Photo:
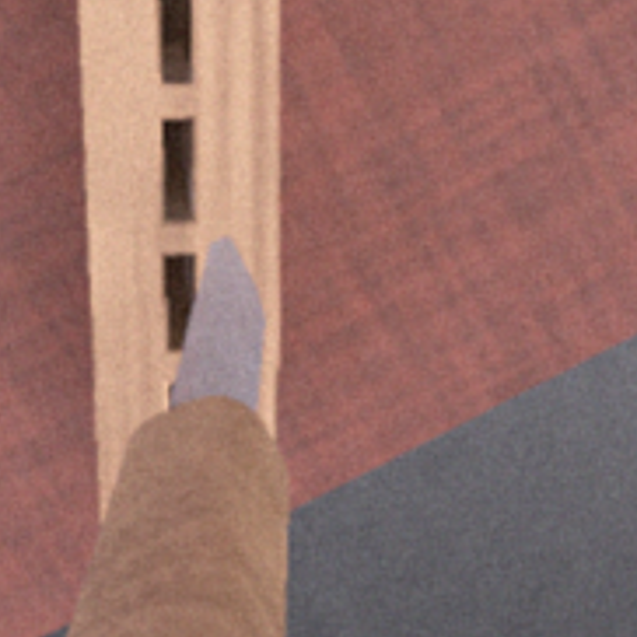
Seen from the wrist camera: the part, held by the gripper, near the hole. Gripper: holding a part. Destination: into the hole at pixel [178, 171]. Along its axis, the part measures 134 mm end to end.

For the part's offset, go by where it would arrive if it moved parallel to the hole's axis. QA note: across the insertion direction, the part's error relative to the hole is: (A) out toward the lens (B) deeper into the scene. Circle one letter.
B

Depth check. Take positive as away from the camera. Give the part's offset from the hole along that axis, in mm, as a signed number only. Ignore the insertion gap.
+14

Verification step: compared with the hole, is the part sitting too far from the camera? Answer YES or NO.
YES

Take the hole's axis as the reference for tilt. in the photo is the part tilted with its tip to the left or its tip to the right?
right

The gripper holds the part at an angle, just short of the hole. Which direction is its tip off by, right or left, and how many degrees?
Right, 8 degrees

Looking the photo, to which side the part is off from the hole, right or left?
Right

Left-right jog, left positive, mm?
6 mm

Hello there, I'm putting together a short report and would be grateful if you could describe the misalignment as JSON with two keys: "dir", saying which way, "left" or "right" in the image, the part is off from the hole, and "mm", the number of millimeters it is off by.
{"dir": "right", "mm": 6}

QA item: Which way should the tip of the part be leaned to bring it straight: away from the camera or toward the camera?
The tip should be leaned 3° toward the camera.

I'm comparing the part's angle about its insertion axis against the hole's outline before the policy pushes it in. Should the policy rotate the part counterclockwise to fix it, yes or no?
No.
